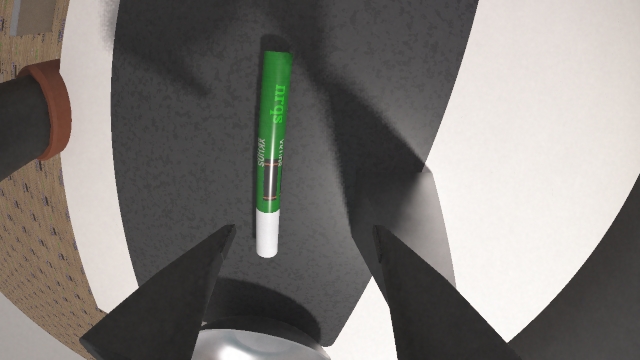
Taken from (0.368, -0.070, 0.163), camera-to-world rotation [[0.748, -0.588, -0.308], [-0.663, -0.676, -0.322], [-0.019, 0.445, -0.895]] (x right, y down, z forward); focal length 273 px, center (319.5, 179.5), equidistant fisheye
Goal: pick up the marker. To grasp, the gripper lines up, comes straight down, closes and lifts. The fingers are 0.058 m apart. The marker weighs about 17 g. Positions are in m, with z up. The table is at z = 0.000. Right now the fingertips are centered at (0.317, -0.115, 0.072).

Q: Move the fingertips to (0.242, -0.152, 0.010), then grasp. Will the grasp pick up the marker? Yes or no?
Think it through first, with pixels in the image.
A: Open fingertips: (235, 257) and (308, 260)
Their height above the table: 0.010 m
Way in: clear.
Between the pads: nothing. They close 0.004 m to the side of it.
Answer: No

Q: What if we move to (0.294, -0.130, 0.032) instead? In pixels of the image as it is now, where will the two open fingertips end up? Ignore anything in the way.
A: (249, 222) and (346, 223)

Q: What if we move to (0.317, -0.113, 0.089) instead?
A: (219, 249) and (374, 251)

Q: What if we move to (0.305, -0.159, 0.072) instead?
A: (289, 292) and (402, 289)

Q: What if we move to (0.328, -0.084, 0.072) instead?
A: (194, 162) and (345, 159)
